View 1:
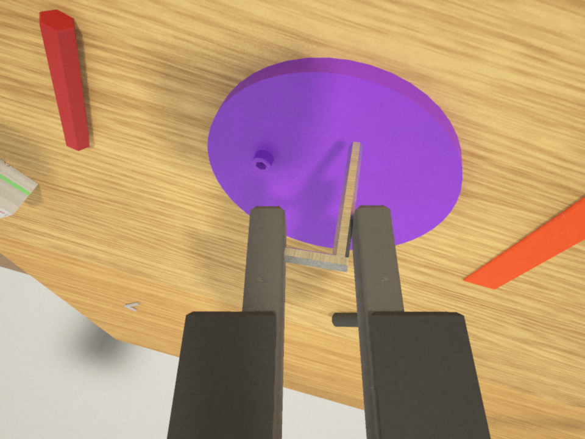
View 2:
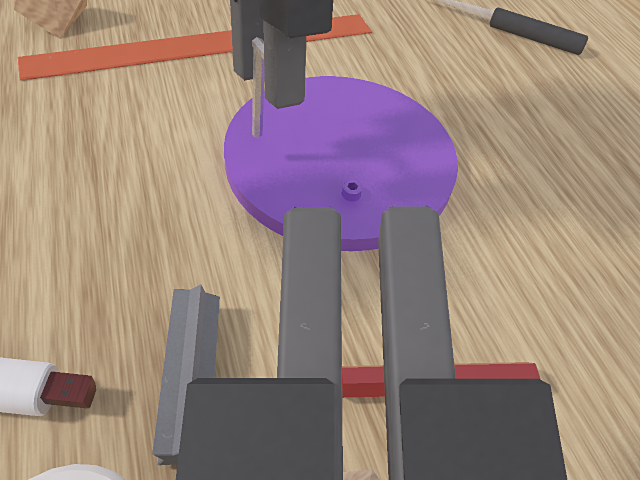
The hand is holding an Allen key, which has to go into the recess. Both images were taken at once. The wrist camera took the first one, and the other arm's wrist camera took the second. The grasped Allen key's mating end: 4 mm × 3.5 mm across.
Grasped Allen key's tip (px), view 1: (356, 145)
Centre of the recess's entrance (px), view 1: (261, 165)
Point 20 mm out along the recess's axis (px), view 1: (244, 208)
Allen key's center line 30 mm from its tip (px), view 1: (343, 235)
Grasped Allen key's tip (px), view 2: (257, 135)
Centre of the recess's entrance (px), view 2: (352, 186)
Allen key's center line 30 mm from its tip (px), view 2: (258, 65)
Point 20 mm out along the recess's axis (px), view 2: (359, 147)
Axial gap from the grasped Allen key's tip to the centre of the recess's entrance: 7.2 mm
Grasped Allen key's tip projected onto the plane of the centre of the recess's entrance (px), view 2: (257, 148)
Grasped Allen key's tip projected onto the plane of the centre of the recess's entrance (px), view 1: (359, 129)
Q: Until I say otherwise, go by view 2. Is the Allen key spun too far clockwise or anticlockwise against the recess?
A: clockwise
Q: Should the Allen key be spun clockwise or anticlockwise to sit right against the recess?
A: anticlockwise
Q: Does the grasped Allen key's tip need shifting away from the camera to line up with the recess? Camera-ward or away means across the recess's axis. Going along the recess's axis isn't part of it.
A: No
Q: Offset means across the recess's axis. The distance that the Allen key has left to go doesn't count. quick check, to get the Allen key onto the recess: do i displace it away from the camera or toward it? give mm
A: toward the camera, 15.8 mm
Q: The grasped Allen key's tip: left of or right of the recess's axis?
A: Left
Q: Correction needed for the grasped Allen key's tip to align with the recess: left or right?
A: Right
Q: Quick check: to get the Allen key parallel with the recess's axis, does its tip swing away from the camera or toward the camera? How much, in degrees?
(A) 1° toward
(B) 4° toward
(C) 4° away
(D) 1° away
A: C
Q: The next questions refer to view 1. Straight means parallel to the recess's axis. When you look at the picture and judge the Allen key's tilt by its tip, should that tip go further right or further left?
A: The tip should go further right.
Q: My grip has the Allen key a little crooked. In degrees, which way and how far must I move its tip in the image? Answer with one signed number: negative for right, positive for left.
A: -3°
